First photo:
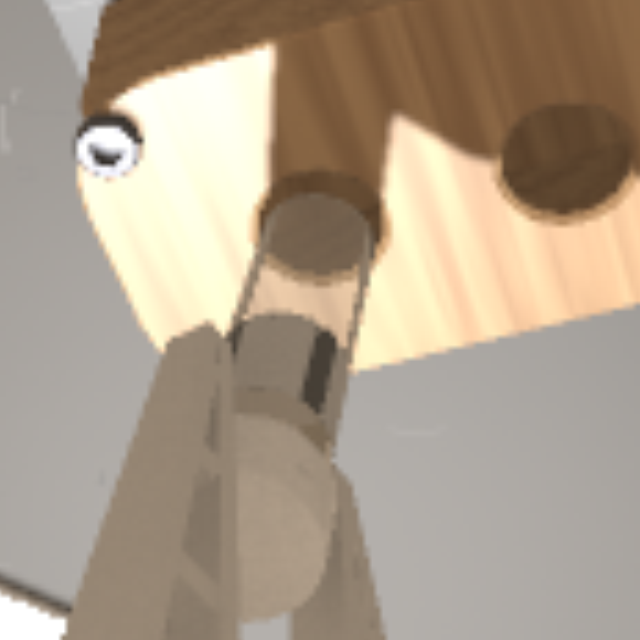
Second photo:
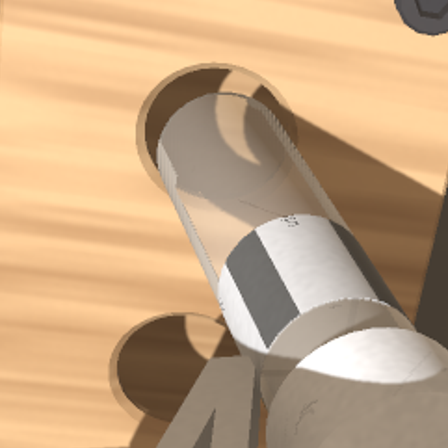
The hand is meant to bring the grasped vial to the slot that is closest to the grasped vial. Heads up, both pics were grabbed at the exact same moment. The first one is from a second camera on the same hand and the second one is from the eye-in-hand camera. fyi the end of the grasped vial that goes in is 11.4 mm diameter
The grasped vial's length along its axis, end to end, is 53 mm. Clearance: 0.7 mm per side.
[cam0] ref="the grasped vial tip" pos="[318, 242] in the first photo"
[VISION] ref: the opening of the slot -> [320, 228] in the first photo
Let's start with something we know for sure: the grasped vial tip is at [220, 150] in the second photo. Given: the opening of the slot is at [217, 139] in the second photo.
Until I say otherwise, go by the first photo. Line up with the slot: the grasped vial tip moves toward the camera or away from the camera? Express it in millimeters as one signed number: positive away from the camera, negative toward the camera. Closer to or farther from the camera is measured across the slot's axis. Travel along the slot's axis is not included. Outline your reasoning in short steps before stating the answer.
The first photo: tip at [318, 242], slot at [320, 228]
The second photo: tip at [220, 150], slot at [217, 139]
Let g be the gap along the axis, d the offset away from the first photo's camera, and s the offset to the right in the first photo
s ≈ -0.2 mm
In the first photo it looks 1.3 mm out along the axis: 0.57 g + 0.82 d = 1.3
In the second photo it looks 0.9 mm out along the axis: 0.4 g - 0.45 d + 0.8 s = 0.9
Solving: g = 2.5 mm, d = -0.1 mm
Answer: 0.1

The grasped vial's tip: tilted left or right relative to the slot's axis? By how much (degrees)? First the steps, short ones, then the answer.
Tip at [318, 242]
50 mm back along its center line: [239, 528]
If it were straight, that would be at [308, 612]
The difference has a component of 69.6 px left
At about 13.04 px/mm, that's 69.6 / 13.04 = 5.3 mm
Its rear end leans asin(5.3 / 50) = 6° that way, so its tip points right
Answer: right, 6 degrees

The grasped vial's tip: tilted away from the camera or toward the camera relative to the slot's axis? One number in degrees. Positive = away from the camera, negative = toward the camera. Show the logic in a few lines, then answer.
Tip at [318, 242]
50 mm back along its center line: [239, 528]
If it were straight, that would be at [308, 612]
The difference has a component of 73.6 px toward the camera
At about 9.22 px/mm, that's 73.6 / 9.22 = 8.0 mm
Its rear end leans asin(8.0 / 50) = 9° that way, so its tip points away from the camera
Answer: 9

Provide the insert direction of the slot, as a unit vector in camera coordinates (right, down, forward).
[0.05, -0.61, 0.79]

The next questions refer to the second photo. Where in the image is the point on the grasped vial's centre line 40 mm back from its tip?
[348, 382]

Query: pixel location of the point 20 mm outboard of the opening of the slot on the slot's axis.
[223, 243]

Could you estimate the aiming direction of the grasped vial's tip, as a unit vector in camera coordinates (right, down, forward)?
[-0.37, -0.53, 0.76]

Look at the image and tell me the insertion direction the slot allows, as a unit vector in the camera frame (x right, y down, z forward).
[-0.19, -0.57, 0.80]

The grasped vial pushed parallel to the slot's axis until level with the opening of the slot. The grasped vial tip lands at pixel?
[219, 138]

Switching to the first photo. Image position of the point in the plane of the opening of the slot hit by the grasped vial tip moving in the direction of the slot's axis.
[319, 227]

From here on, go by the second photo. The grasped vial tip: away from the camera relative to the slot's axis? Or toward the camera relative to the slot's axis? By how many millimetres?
toward, 0.1 mm
